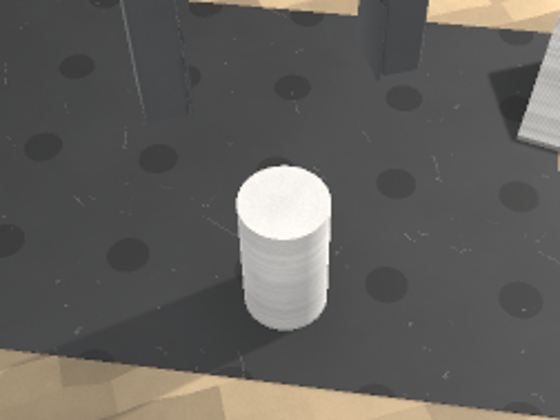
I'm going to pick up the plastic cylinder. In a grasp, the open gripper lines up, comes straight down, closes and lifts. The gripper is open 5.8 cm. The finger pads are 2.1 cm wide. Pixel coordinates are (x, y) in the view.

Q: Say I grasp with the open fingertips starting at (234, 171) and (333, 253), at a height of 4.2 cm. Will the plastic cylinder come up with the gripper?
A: Yes
